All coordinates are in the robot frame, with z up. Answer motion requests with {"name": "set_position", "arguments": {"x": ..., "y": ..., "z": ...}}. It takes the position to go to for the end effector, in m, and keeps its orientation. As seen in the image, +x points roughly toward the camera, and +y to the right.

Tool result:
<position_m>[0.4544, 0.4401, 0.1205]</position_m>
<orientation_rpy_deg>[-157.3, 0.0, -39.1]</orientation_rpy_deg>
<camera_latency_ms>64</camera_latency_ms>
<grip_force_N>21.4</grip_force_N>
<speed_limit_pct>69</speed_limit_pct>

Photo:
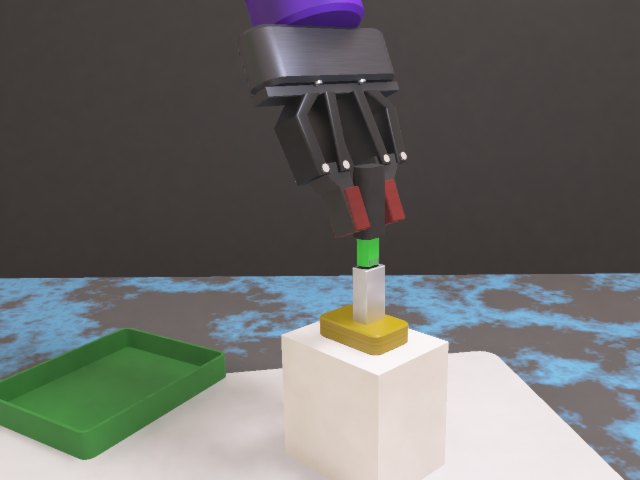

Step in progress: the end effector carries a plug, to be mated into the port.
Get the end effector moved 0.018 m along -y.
{"name": "set_position", "arguments": {"x": 0.4544, "y": 0.4221, "z": 0.1205}}
